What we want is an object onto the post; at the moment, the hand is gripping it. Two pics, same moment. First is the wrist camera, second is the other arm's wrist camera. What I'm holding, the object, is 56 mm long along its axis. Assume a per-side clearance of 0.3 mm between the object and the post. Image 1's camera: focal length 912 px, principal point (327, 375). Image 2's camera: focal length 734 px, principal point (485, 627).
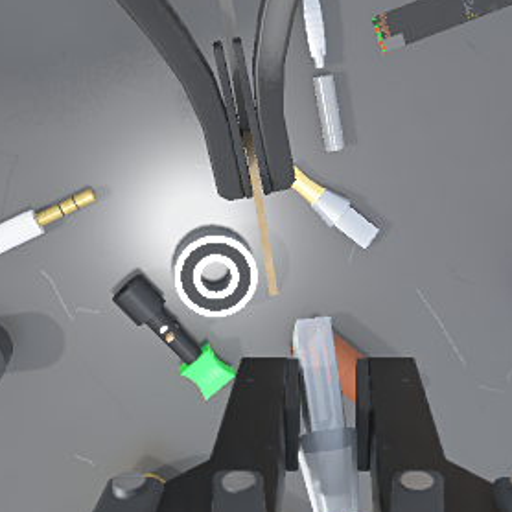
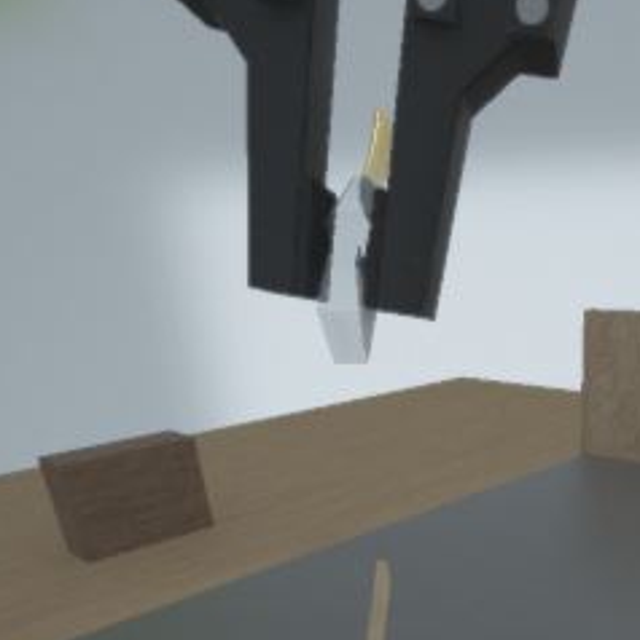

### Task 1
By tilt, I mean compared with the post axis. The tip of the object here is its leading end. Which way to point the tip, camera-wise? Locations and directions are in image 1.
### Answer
Toward the camera.
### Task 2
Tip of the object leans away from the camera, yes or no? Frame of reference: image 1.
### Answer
Yes
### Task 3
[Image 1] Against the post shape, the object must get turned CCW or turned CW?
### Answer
CCW
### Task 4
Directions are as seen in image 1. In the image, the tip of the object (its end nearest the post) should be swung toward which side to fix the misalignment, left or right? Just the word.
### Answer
left
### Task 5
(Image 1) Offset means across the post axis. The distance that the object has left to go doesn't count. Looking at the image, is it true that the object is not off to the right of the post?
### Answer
No
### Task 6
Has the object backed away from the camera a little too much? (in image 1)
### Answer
No
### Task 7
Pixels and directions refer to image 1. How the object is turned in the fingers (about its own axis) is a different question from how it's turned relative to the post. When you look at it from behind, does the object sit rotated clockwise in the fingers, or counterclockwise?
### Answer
clockwise
